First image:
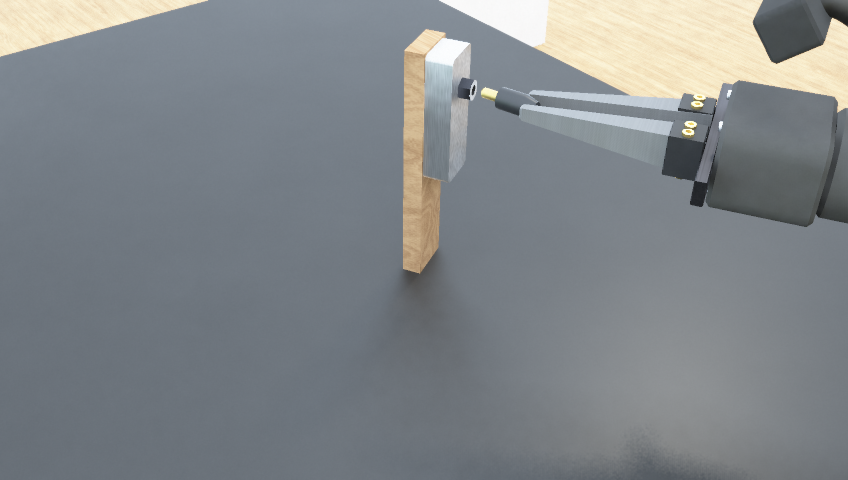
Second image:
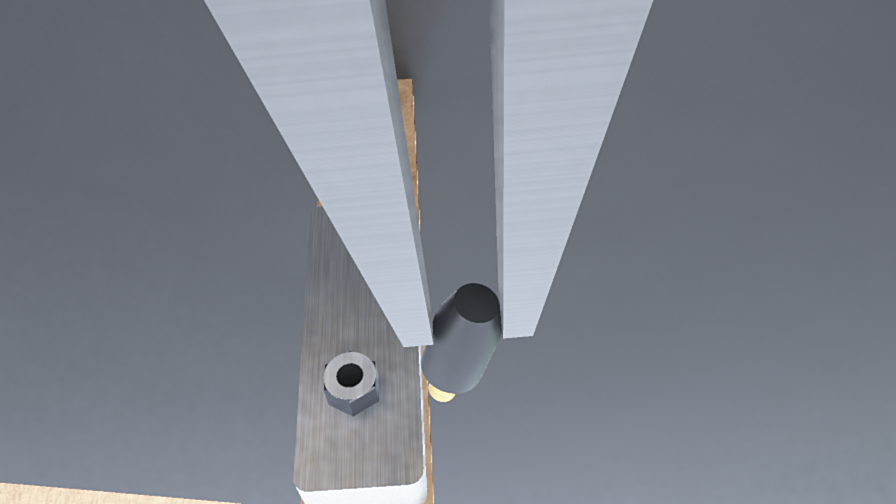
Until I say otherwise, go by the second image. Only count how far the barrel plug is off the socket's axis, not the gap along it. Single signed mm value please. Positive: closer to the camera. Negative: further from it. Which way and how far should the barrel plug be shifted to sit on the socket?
-13.6

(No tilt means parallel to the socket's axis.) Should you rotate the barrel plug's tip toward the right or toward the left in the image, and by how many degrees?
Toward the right, 11.4°

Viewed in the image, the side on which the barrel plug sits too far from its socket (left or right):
Right
